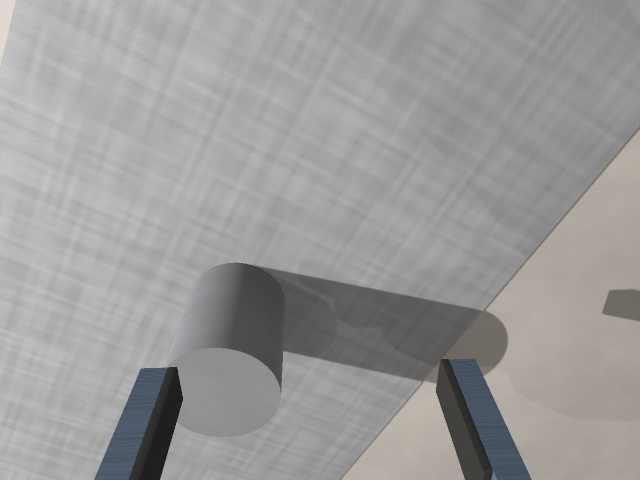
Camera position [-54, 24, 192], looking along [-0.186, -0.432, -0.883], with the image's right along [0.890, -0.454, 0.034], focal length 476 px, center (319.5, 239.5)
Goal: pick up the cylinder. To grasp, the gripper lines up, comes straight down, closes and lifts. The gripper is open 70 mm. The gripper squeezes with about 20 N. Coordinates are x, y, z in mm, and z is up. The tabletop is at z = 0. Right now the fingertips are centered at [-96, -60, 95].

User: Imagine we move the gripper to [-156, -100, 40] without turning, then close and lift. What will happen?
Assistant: A finger catches its edge, and pushes it aside.

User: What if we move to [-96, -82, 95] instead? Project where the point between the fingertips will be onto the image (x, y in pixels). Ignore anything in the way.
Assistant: [345, 427]

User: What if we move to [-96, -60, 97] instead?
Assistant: [310, 385]

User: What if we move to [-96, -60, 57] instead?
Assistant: [308, 298]

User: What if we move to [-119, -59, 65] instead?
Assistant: [246, 337]
